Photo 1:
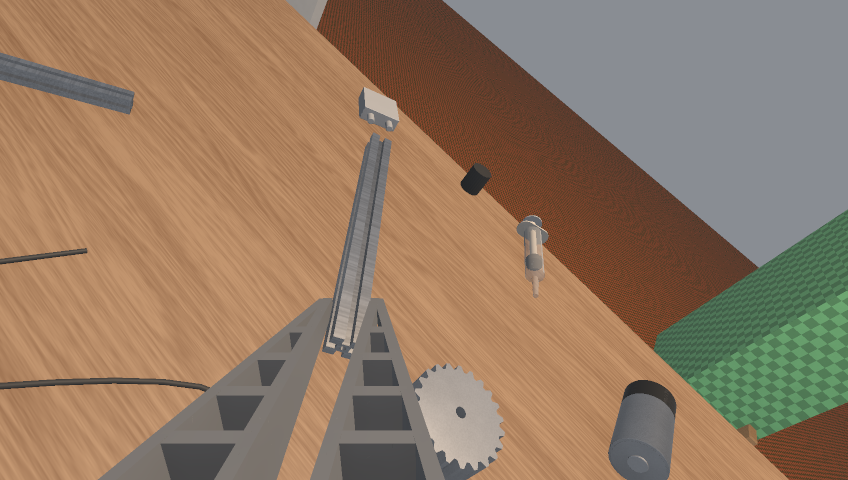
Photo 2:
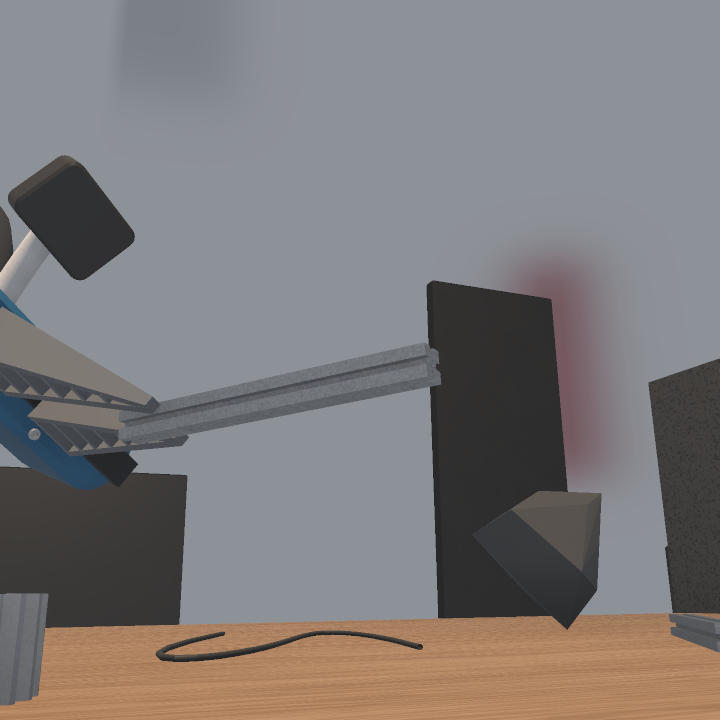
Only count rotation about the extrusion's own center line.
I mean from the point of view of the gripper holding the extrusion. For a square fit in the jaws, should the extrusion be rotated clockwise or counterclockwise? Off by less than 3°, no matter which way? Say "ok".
Counterclockwise
